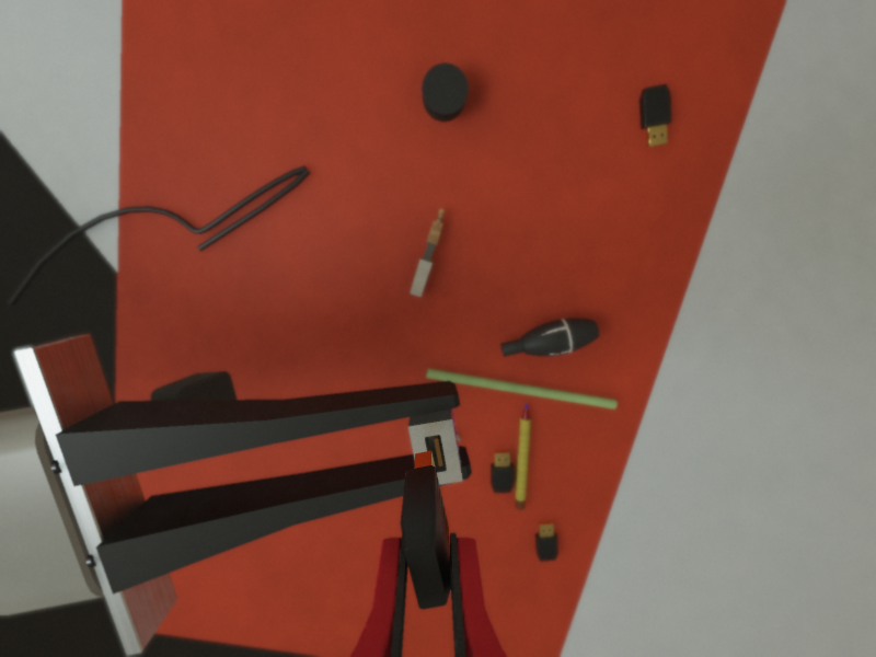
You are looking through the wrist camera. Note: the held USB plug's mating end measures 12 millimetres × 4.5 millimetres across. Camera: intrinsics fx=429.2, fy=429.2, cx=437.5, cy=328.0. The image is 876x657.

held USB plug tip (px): (427, 471)
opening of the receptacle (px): (435, 454)
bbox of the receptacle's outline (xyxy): [424, 434, 447, 473]
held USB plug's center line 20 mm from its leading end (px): (427, 520)
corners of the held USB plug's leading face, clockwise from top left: (414, 453), (431, 450), (440, 489), (424, 492)
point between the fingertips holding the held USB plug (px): (428, 549)
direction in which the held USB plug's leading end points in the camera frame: [-0.02, -0.23, 0.97]
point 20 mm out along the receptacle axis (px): (435, 489)
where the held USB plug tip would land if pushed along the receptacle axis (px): (428, 438)
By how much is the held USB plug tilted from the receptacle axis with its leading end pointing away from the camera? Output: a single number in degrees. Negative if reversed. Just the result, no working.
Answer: -3
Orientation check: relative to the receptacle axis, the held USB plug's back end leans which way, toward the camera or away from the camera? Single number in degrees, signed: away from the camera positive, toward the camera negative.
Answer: 3
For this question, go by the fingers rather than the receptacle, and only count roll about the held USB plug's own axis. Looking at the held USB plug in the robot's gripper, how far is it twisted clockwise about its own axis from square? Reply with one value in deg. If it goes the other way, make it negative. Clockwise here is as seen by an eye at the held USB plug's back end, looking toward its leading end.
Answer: -12
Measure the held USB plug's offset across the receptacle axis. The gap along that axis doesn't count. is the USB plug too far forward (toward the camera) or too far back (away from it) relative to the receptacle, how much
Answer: too far forward, 5 mm
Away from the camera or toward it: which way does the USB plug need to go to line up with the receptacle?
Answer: away
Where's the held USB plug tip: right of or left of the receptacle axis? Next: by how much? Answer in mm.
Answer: 2 mm left
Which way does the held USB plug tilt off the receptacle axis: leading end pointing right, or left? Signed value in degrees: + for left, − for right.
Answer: 1
